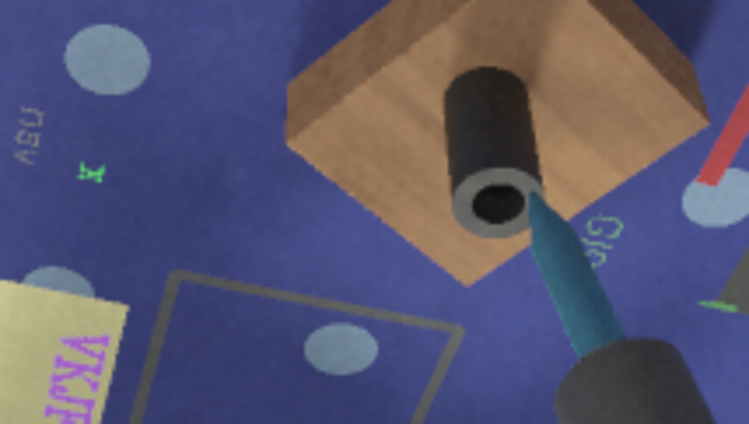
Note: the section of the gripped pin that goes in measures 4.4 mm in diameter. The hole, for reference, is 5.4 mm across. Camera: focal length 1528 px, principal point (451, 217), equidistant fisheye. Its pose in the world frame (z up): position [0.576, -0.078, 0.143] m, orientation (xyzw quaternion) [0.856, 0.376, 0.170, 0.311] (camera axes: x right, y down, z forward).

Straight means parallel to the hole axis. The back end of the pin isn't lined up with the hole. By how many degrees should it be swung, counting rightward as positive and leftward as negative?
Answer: -12°

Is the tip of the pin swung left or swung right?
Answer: It's swung left.

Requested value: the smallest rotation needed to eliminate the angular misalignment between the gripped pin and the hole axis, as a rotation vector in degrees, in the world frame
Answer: [8, -9, 0]

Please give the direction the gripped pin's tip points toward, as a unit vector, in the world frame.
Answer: [-0.15, -0.14, -0.98]

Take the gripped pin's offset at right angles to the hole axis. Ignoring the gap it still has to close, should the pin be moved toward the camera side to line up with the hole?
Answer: No

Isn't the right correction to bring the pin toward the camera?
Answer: No

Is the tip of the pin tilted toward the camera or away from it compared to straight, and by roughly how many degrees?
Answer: Toward the camera, 3°

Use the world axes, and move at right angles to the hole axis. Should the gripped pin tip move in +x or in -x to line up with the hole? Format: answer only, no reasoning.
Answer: +x
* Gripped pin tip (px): (531, 193)
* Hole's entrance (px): (498, 203)
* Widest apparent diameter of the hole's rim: 54 px
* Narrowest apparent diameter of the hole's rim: 40 px
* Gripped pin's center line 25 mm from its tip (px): (622, 390)
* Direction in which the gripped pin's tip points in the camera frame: [-0.26, -0.65, 0.71]
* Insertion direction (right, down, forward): [-0.06, -0.66, 0.75]
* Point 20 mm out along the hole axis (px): (516, 350)
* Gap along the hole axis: 6.9 mm
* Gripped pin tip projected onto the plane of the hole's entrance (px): (524, 147)
